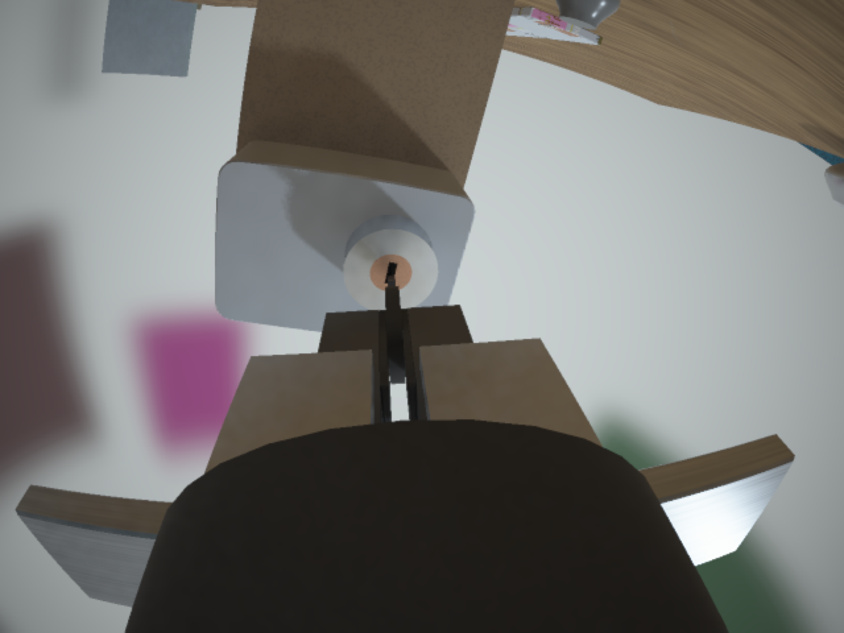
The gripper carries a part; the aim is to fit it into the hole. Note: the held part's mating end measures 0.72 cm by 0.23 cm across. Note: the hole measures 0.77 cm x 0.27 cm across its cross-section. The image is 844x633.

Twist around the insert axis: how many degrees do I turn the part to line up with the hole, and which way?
14°, clockwise

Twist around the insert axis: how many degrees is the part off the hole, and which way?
14°, counterclockwise

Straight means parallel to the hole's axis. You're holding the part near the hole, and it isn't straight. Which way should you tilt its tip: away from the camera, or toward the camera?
toward
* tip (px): (391, 279)
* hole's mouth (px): (391, 273)
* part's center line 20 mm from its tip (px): (393, 308)
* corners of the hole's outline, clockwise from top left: (389, 261), (397, 263), (392, 284), (384, 283)
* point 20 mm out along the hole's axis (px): (395, 307)
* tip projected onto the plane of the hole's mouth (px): (390, 273)
